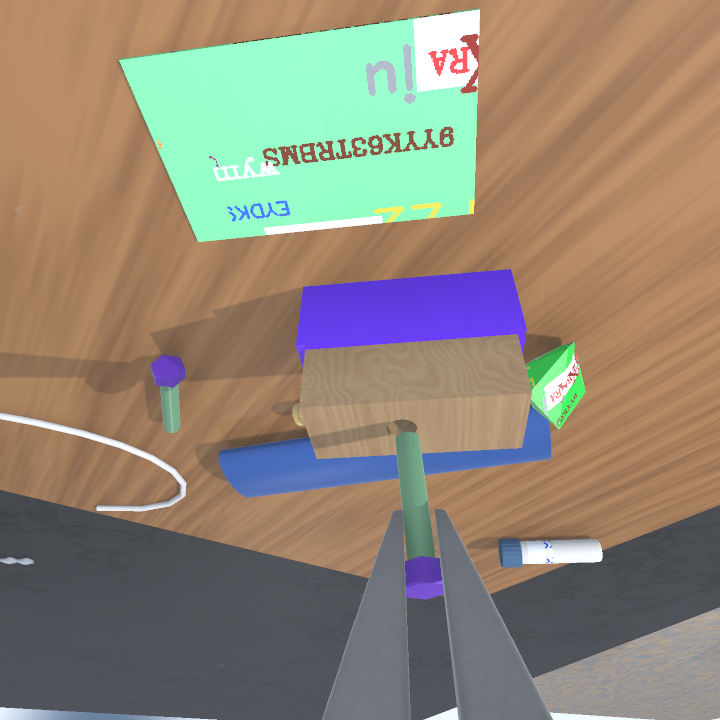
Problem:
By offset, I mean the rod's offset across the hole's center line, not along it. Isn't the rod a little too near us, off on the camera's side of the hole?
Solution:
Yes

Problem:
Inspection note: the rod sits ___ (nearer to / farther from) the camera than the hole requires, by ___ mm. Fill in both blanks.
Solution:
Nearer to, 1.7 mm

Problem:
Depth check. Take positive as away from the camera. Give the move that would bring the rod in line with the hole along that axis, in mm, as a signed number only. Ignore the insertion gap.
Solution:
+1.7

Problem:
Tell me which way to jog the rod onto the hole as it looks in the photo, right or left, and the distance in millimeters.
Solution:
Left, 1.4 millimeters

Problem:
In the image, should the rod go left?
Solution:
Yes

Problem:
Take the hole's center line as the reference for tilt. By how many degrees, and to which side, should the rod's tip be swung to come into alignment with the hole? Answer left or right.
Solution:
3.2 degrees, right

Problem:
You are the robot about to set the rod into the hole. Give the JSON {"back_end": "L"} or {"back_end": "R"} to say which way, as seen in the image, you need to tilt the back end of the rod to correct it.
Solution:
{"back_end": "L"}

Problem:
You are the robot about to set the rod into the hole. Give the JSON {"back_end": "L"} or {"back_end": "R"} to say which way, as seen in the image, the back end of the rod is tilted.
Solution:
{"back_end": "R"}
